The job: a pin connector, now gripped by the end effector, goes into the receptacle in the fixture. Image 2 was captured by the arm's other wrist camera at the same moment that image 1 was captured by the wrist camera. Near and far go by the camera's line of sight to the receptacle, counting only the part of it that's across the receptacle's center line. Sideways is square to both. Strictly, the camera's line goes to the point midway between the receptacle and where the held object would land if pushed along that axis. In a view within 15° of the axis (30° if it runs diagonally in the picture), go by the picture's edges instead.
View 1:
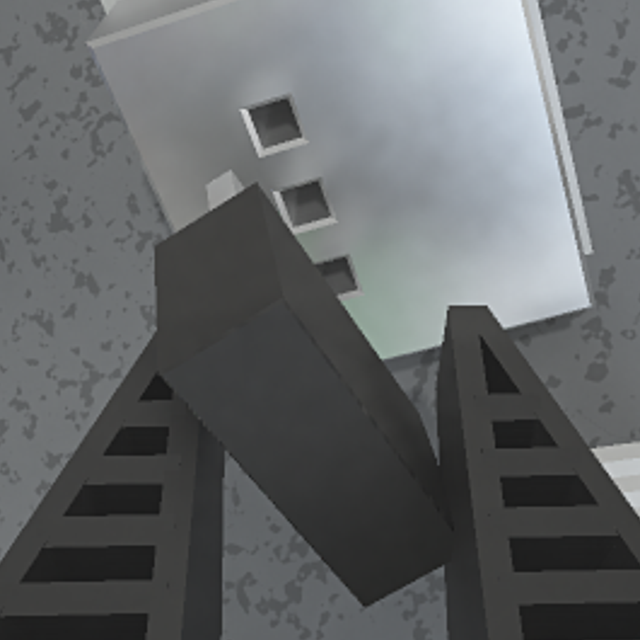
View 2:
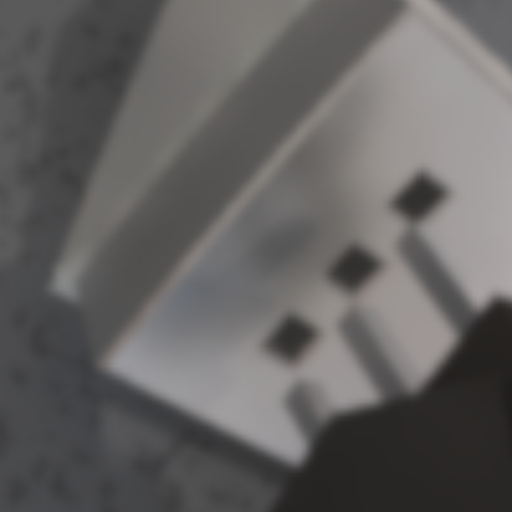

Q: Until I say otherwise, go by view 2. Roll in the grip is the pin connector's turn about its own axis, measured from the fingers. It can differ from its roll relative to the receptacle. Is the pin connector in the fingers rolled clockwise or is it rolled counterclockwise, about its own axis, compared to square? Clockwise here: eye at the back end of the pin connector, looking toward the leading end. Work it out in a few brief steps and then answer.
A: Across its leading end, its midline runs from [293, 402] to [423, 225]
Square in the fingers, that would run from [256, 384] to [455, 250]
So it's rolled about 30° counterclockwise
So: counterclockwise
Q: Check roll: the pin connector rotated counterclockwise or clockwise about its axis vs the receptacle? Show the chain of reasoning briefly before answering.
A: Across its leading end, its midline runs from [293, 402] to [423, 225]
Matched to the receptacle, that would run from [276, 397] to [439, 232]
So it's rolled about 12° counterclockwise
So: counterclockwise
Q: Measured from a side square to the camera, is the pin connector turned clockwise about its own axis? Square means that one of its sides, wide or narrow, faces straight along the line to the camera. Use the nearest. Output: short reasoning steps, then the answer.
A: Across its leading end, its midline runs from [293, 402] to [423, 225]
Square to the camera, that would run from [254, 382] to [456, 252]
So it's rolled about 32° counterclockwise
So: no
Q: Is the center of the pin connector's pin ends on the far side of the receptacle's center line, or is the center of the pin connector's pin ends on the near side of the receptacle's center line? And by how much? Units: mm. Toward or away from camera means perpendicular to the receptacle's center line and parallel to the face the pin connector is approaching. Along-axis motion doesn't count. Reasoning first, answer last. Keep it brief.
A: View 2: leading end at [355, 317], receptacle at [355, 273]
View 1: leading end at [278, 260], receptacle at [305, 206]
Let g be the gap along the axis, d the offset away from view 2's camera, and s the offset to the right in view 2
s ≈ -2.7 mm
In view 2 it looks 4.2 mm out along the axis: 0.62 g + 0.78 d + 0.01 s = 4.2
In view 1 it looks -2.4 mm across the axis (right is positive): 0.99 d - 0.13 s = -2.4
Solving: g = 10.3 mm, d = -2.8 mm
So: 2.8 mm to the near side
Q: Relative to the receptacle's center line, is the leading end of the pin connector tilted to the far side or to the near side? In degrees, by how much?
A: 11° to the near side
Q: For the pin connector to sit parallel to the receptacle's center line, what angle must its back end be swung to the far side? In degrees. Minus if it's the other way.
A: -11
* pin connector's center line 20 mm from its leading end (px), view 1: [297, 340]
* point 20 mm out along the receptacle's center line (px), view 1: [295, 278]
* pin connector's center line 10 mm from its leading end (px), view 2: [393, 376]
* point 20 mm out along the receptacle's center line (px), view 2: [416, 367]
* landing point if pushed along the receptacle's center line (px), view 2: [326, 270]
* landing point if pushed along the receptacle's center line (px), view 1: [284, 224]
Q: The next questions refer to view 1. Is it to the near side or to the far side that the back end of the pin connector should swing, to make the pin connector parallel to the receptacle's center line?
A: far side
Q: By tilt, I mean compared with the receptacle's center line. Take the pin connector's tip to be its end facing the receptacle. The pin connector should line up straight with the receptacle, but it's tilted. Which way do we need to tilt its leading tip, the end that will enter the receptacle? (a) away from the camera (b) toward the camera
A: b
